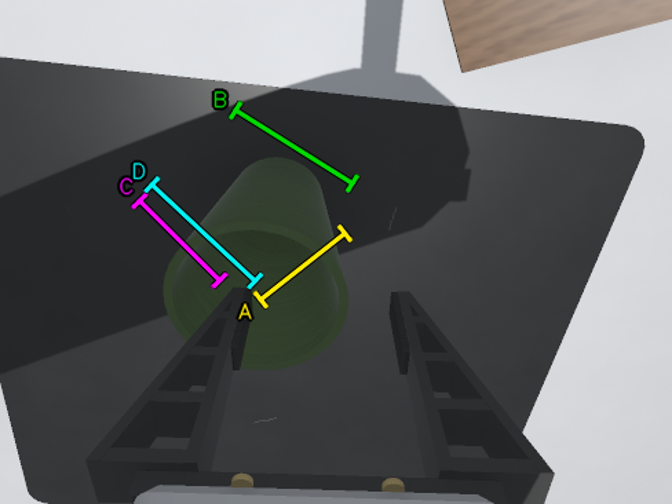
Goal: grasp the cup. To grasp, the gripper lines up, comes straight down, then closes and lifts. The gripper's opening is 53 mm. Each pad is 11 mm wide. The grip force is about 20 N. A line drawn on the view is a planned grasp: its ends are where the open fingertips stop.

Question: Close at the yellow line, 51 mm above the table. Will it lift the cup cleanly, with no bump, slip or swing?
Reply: No.
